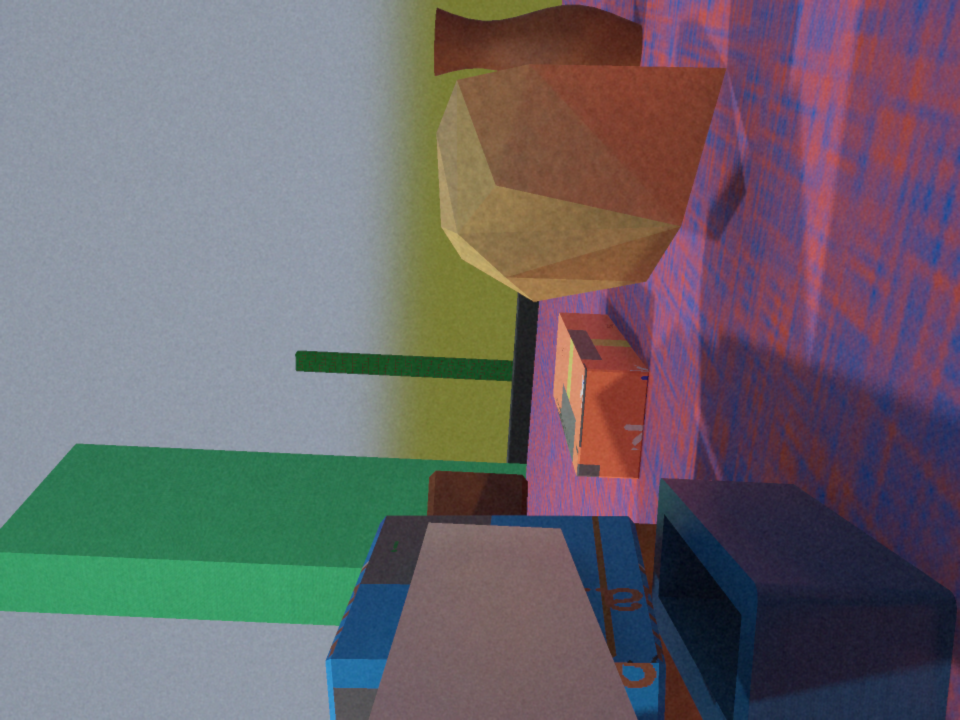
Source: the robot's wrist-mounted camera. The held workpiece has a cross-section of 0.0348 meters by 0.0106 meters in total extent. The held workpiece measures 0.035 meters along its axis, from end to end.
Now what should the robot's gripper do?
Tilt the held workpiece's back end 5 degrees nearer to the camera, pivoting on its leading end. Turn it 9 degrees anticlockwise, as seen from its back end. Move the held workpiece 1.8 mm toward the top of the picture and 7.0 mm nearer to the camera. Then guide it straight in.

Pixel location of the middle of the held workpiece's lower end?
(647, 618)

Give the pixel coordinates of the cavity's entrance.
(692, 604)

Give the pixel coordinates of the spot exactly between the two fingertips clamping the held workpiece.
(490, 587)

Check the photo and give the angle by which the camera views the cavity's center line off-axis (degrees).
76 degrees

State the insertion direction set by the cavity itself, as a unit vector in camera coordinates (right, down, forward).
[1.00, 0.05, 0.01]

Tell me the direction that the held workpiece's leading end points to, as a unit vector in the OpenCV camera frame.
[1.00, -0.01, -0.07]

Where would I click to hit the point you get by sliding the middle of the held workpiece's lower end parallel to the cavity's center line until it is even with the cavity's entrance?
(678, 619)

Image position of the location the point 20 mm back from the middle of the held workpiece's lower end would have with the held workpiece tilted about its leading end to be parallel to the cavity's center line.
(480, 610)
